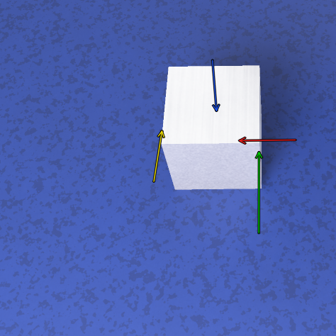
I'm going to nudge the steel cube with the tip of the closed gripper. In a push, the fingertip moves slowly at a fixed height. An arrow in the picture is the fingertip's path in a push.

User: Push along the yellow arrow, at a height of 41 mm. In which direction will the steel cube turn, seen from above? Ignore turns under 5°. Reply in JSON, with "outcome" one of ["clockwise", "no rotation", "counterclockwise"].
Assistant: {"outcome": "clockwise"}
